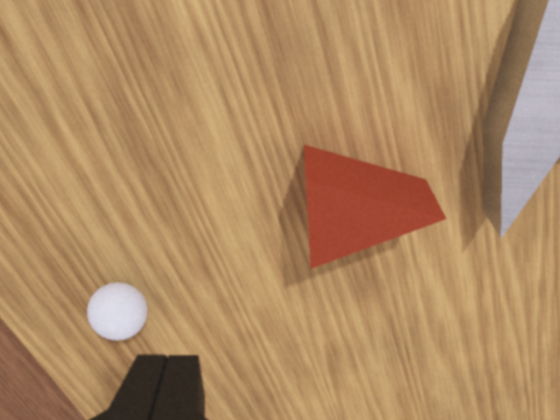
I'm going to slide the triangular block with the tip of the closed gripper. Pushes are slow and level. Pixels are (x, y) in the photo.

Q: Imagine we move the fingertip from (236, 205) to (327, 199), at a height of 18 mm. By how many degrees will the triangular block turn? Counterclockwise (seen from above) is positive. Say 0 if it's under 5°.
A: 0
